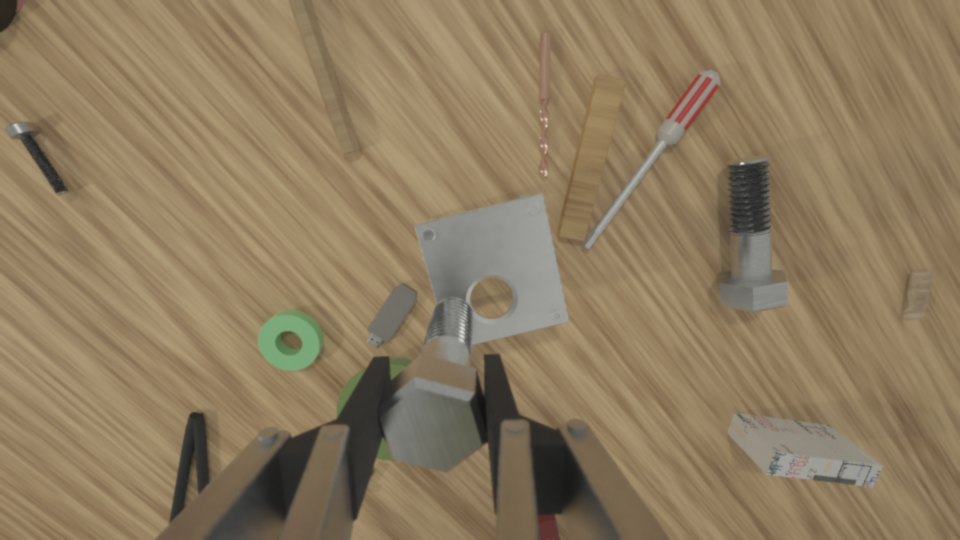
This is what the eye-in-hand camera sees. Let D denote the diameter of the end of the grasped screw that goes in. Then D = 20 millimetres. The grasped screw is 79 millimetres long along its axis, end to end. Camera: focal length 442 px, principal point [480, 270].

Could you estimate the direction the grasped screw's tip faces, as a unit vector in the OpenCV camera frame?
[0.03, -0.33, 0.94]

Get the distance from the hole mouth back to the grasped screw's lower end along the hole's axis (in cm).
0.70 cm

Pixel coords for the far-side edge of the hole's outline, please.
[493, 320]

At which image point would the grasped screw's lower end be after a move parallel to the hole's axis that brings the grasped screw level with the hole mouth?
[453, 310]

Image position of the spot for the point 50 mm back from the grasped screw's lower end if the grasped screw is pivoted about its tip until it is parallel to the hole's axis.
[450, 366]

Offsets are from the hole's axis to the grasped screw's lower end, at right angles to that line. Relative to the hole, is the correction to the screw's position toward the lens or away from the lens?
Toward the lens

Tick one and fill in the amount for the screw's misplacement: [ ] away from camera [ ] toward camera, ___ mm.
Away from camera, 4.1 mm

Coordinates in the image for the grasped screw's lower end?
[453, 315]

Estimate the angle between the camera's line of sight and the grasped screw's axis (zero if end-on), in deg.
26 degrees

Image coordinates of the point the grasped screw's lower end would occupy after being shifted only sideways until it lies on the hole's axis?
[492, 304]

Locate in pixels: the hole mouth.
[492, 300]

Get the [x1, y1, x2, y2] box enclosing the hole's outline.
[470, 279, 513, 320]

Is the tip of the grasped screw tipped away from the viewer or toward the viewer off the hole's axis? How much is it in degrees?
Toward, 4 degrees

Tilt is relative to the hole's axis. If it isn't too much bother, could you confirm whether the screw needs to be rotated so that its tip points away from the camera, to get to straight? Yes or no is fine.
Yes

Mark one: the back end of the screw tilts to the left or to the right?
left

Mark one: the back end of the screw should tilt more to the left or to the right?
right

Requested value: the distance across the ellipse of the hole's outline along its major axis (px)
44 px

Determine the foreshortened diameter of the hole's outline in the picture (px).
41 px
